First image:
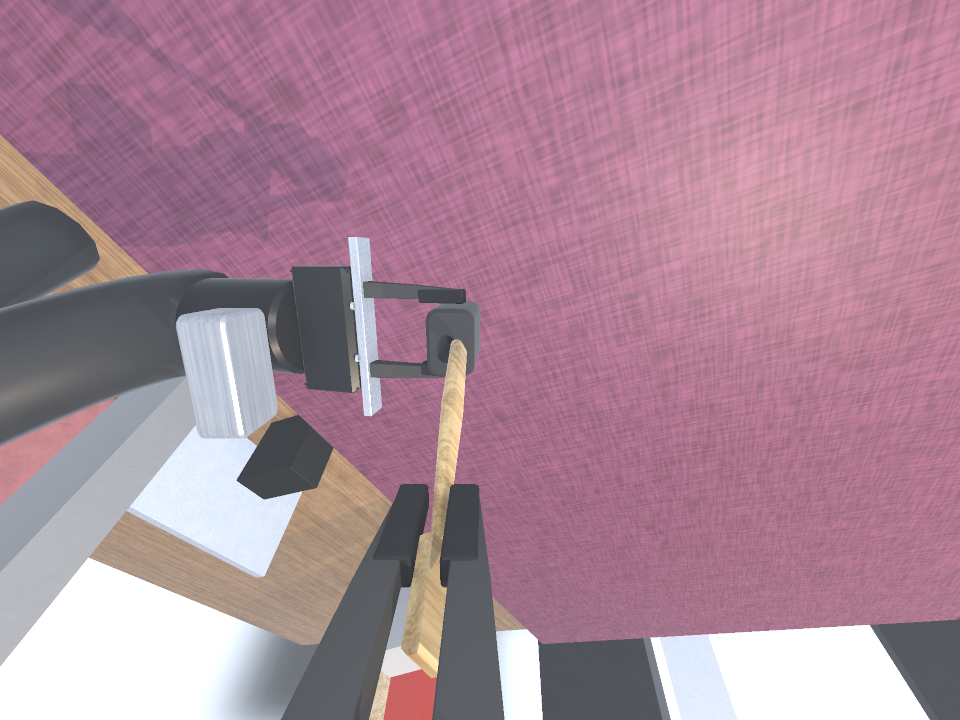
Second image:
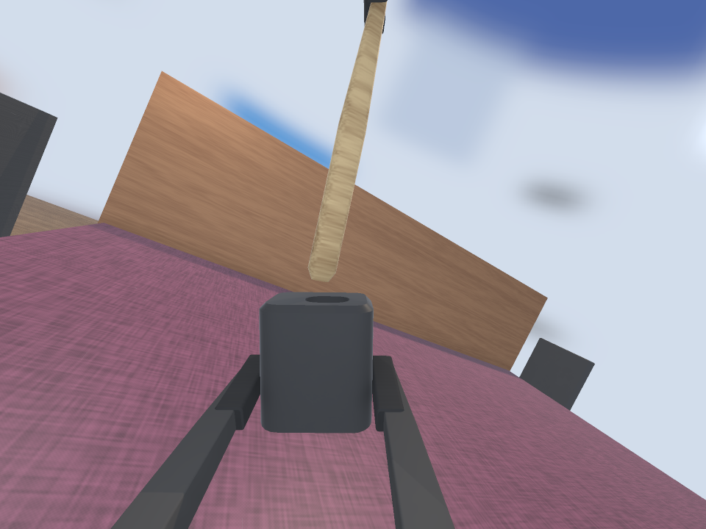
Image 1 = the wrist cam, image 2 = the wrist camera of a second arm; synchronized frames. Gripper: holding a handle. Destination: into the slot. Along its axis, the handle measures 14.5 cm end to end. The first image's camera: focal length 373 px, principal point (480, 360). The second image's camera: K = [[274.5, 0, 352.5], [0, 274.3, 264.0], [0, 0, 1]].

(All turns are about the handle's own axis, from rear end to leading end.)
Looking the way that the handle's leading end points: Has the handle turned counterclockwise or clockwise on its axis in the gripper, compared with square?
Counterclockwise

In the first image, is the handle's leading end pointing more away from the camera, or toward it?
Away
